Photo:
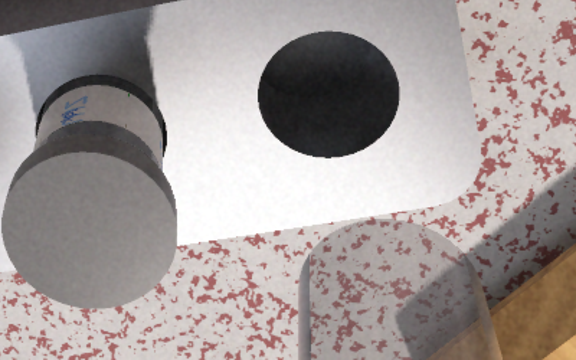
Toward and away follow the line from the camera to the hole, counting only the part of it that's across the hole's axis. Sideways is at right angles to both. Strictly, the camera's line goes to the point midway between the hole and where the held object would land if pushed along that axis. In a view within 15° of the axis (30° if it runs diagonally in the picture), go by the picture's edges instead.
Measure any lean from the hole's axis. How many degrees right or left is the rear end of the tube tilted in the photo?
6° left.

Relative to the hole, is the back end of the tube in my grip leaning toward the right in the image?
No

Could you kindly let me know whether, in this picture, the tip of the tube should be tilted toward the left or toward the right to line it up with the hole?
The tip should be tilted toward the left.

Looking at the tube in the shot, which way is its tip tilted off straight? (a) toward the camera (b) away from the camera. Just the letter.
b

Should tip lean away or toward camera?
toward

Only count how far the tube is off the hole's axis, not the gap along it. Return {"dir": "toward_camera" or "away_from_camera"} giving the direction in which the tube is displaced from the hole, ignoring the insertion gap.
{"dir": "away_from_camera"}

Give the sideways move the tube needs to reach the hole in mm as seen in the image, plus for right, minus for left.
+1 mm

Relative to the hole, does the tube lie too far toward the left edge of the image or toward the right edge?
It lies too far toward the left edge.
